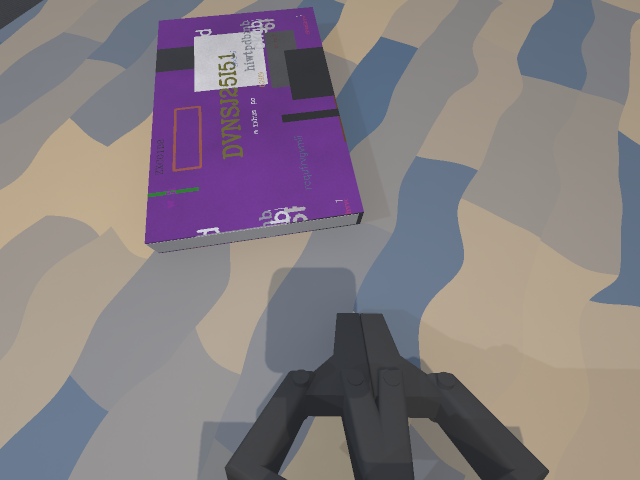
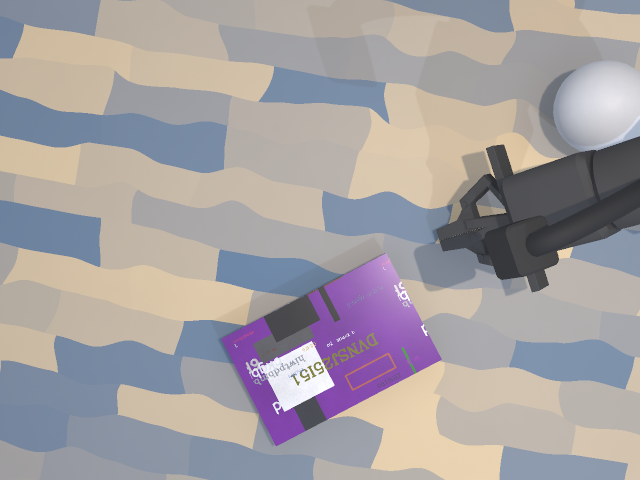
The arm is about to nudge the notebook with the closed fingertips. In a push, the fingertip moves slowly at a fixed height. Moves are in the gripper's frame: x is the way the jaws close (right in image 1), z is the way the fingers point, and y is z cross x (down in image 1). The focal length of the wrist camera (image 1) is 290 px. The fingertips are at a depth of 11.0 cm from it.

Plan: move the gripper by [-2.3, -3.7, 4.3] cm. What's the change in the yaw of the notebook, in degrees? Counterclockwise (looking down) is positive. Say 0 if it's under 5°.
0

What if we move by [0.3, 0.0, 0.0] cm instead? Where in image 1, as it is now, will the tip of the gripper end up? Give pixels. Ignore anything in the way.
[367, 323]

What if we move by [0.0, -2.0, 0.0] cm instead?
[364, 279]
